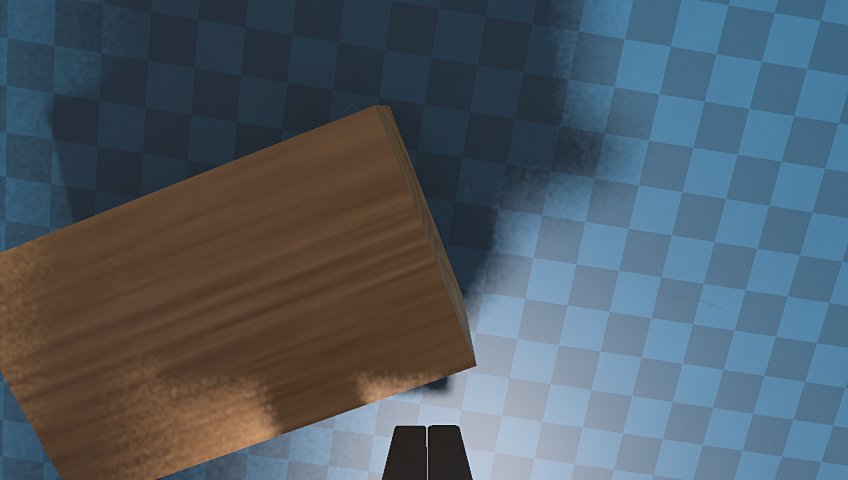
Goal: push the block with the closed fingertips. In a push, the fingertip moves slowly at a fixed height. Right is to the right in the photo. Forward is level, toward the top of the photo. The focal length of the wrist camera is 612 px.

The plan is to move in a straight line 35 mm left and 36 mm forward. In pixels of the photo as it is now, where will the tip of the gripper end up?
[288, 327]

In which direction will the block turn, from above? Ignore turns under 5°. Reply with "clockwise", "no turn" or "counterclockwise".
no turn
